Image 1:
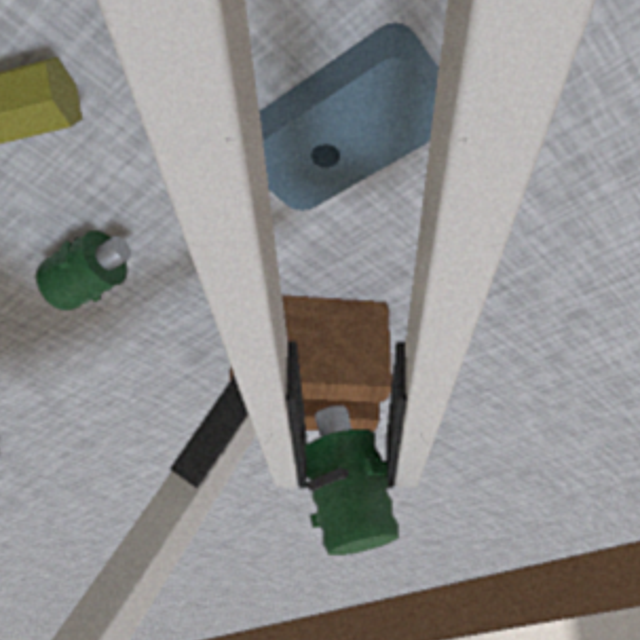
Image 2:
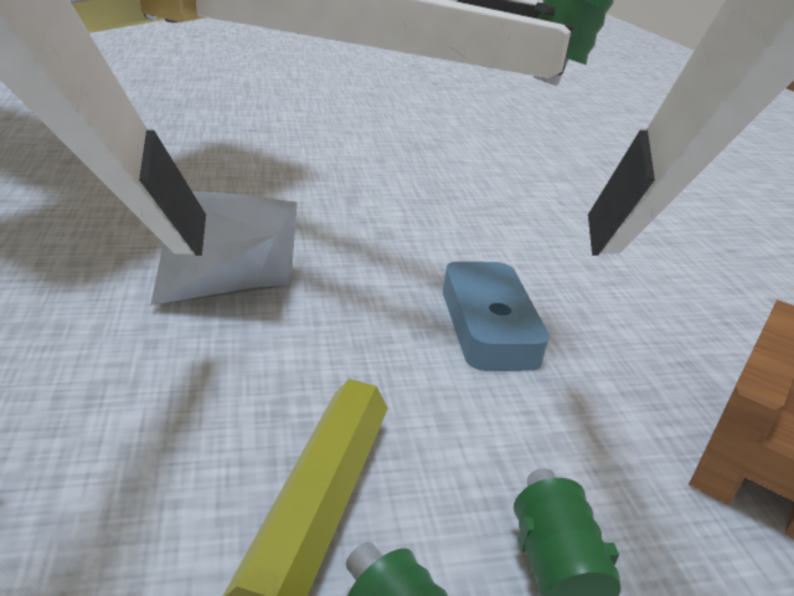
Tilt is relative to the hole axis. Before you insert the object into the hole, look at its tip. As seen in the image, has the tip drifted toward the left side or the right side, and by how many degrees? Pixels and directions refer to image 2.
The left side, 11 degrees
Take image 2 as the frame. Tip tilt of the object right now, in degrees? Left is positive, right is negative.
+11°
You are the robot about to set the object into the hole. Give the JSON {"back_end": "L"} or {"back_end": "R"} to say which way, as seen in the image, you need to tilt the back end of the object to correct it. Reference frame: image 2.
{"back_end": "L"}
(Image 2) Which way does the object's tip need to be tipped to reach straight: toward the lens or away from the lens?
Away from the lens, by 10°.
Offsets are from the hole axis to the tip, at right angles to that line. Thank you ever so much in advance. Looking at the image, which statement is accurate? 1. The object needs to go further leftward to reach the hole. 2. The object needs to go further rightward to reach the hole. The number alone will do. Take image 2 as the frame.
2
